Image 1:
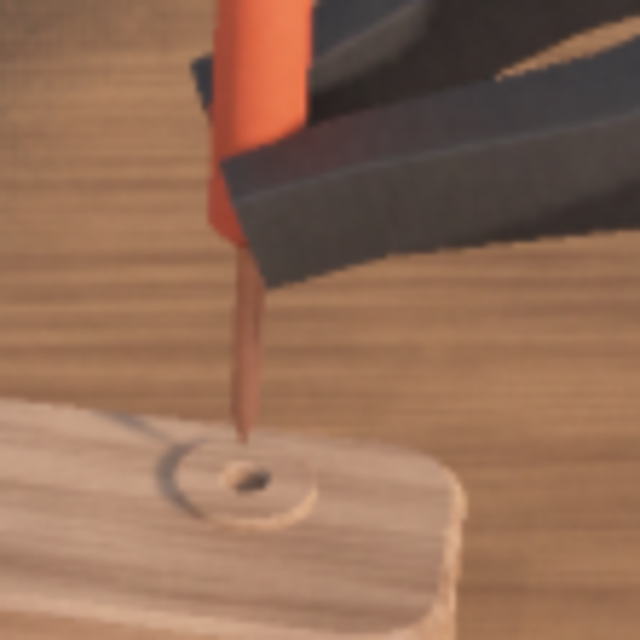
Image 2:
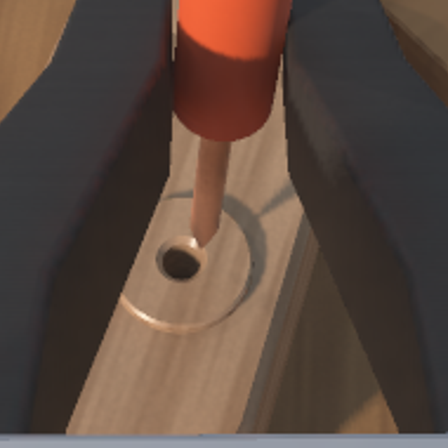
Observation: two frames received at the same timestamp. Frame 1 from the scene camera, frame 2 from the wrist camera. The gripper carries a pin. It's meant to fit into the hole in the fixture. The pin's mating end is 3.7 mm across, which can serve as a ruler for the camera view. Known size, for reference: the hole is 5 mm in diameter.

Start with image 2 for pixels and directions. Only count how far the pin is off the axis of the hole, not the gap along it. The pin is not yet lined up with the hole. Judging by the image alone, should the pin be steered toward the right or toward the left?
Toward the left
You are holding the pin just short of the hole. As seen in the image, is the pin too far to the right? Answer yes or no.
Yes
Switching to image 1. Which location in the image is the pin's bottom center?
(243, 445)
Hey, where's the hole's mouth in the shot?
(245, 477)
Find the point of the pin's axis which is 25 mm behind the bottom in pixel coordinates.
(250, 277)
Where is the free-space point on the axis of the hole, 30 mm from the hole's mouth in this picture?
(257, 283)
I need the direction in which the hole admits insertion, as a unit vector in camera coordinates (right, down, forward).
[-0.02, 0.81, 0.58]
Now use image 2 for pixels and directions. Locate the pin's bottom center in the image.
(201, 247)
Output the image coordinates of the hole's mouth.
(181, 258)
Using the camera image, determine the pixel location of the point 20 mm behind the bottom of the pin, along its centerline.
(213, 162)
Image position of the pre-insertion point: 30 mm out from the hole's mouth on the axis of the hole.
(182, 129)
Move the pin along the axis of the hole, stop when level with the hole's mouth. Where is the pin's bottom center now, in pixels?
(201, 259)
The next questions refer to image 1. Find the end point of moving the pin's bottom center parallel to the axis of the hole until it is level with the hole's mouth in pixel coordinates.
(242, 465)
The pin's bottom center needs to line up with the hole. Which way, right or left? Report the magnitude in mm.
Right, 0.5 mm
